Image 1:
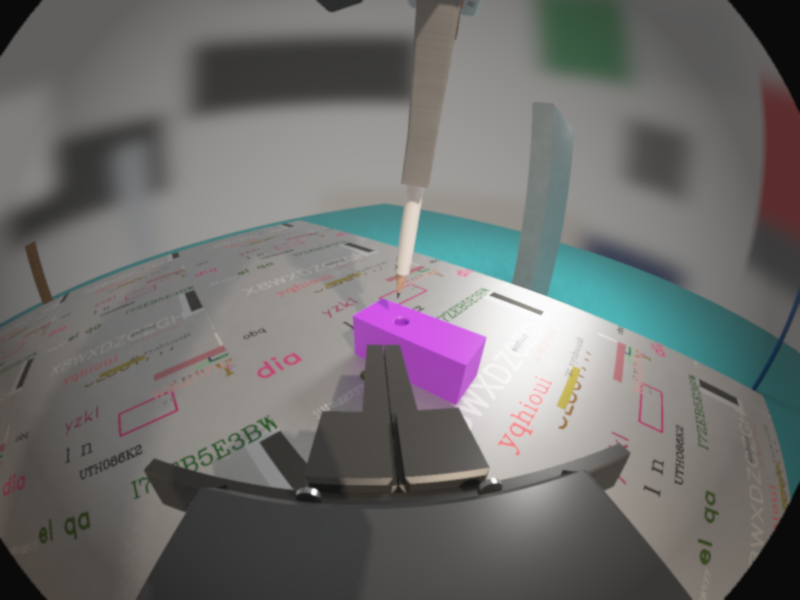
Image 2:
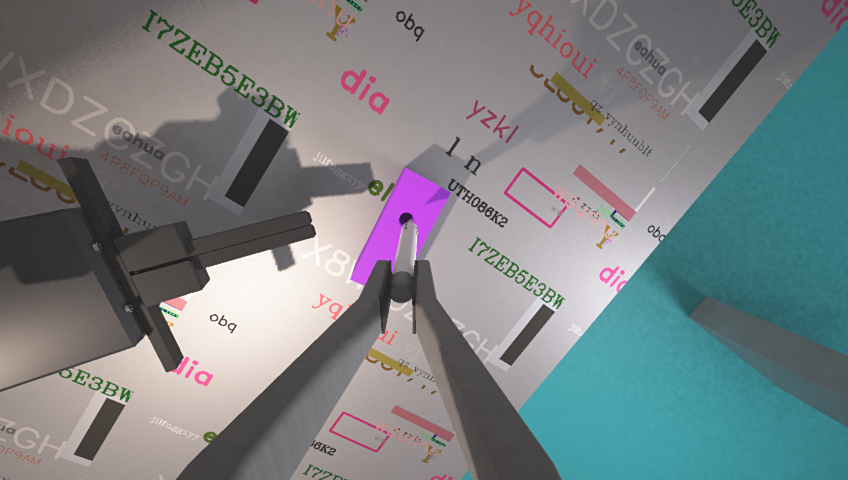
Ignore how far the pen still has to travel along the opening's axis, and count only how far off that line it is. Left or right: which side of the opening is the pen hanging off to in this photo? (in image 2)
right
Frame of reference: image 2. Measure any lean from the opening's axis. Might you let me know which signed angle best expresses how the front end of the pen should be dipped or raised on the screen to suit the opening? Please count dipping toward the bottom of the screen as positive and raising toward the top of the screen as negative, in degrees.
+6.8°
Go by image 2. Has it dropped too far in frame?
No
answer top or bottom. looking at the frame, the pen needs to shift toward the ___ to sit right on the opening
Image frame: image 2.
bottom
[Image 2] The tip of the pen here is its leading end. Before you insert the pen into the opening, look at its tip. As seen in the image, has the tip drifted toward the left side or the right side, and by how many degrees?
The right side, 6.3 degrees
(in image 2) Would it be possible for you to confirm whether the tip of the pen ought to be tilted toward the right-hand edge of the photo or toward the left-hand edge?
It ought to be tilted toward the left-hand edge.
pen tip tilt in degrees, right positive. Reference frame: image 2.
6.3
